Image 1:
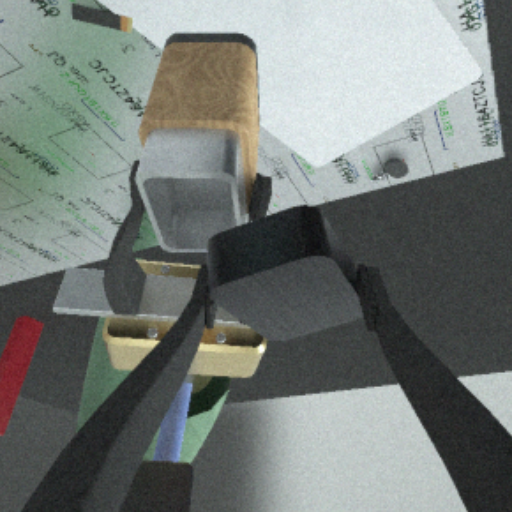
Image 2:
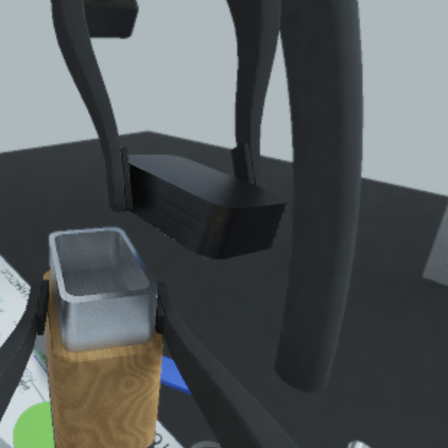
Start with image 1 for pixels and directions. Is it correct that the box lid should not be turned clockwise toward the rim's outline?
No
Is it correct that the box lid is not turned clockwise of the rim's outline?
Yes
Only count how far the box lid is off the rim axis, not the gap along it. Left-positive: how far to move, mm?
31 mm
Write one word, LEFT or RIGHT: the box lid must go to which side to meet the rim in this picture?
LEFT
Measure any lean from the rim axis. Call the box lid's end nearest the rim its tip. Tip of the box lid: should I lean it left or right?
Right.
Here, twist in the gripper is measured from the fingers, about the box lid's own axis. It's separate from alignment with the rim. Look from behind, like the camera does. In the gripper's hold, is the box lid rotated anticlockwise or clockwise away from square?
It's rotated anticlockwise by 22 degrees.
